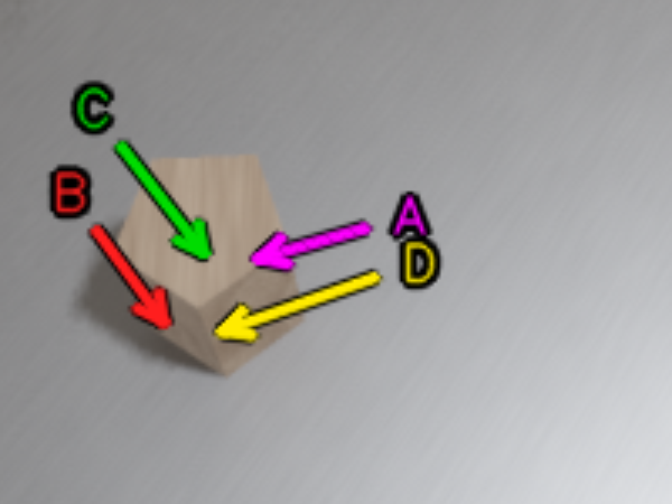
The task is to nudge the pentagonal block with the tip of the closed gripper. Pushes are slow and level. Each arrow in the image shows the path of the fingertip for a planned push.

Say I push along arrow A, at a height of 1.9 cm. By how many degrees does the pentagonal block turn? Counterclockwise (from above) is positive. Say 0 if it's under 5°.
0
